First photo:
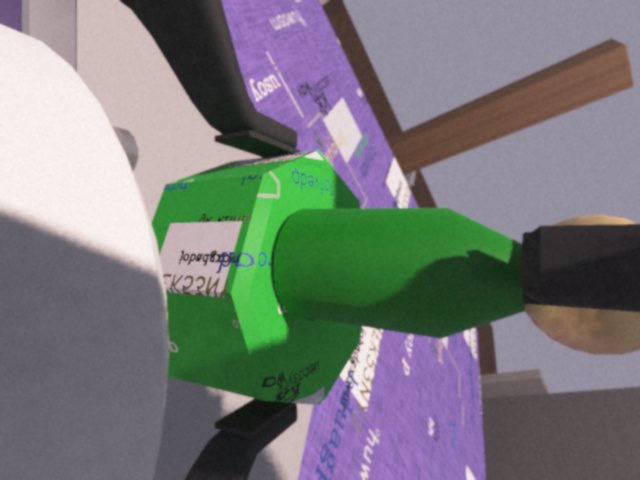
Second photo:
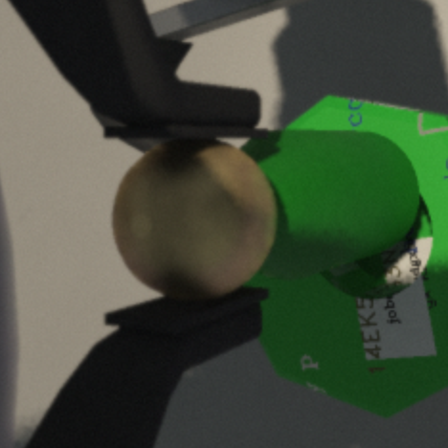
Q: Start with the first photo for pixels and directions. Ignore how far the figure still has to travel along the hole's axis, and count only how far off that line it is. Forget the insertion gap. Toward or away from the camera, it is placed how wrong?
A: Too much toward the camera

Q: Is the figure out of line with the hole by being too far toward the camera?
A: Yes

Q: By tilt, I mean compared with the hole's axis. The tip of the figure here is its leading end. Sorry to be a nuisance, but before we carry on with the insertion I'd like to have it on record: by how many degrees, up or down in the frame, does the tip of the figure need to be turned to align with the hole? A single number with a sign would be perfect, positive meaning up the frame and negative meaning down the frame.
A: -2°

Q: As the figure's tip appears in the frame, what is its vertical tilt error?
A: Tip tilted up
